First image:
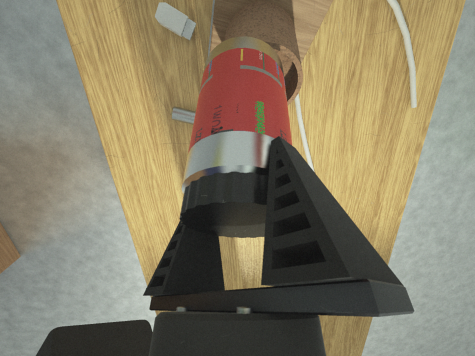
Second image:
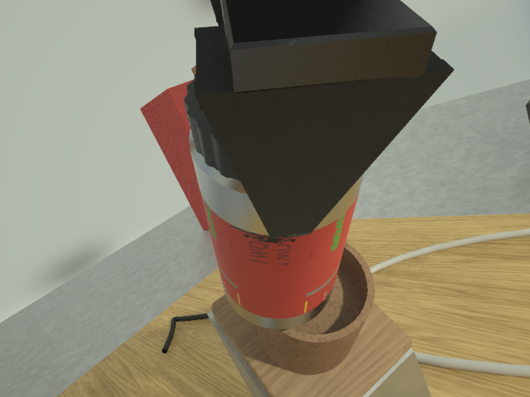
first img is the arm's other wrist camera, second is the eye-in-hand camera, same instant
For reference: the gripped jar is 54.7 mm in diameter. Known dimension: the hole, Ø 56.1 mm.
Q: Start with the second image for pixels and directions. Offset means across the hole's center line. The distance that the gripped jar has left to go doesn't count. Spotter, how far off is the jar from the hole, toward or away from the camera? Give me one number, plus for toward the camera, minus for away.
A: +4.7 mm

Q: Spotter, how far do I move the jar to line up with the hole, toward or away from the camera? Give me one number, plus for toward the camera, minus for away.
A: -4.7 mm

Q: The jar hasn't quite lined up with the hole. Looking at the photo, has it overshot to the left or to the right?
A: It has overshot to the left.

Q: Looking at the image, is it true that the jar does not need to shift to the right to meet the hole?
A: No

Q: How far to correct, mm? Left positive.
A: -17.8 mm
